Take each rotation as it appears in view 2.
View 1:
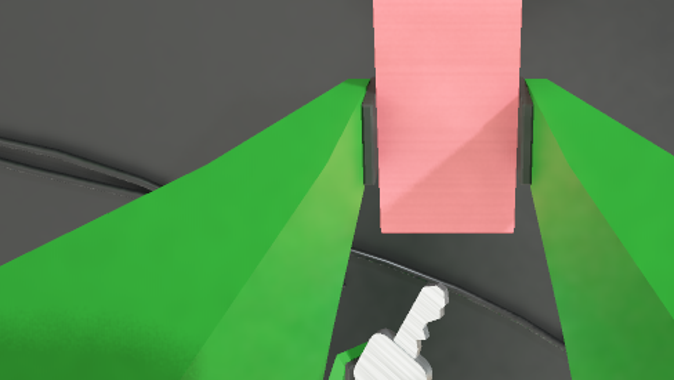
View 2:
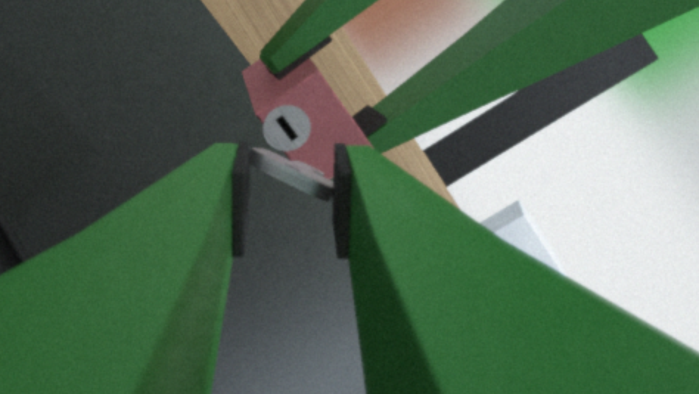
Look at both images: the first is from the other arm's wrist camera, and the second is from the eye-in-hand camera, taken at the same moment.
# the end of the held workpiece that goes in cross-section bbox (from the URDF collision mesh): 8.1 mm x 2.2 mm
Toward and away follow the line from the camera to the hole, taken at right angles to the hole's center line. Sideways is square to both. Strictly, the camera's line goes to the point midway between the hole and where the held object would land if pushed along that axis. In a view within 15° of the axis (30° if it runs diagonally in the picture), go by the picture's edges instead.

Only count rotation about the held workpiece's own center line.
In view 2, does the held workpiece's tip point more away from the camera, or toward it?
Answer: Away

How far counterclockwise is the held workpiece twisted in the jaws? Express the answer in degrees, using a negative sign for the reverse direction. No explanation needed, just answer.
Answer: -25
